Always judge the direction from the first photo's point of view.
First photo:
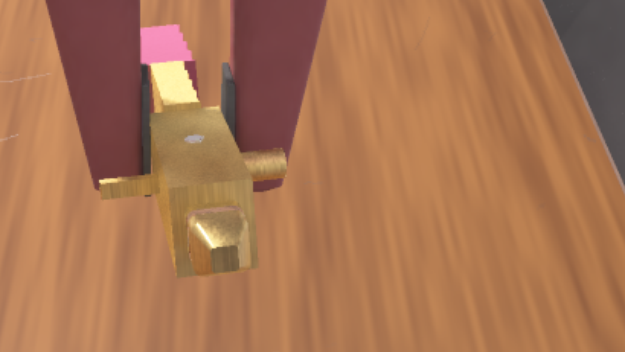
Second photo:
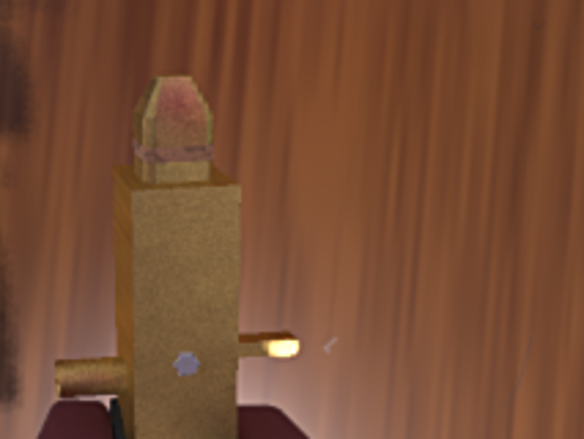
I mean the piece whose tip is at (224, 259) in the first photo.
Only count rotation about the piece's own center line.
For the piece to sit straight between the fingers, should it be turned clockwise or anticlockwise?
clockwise
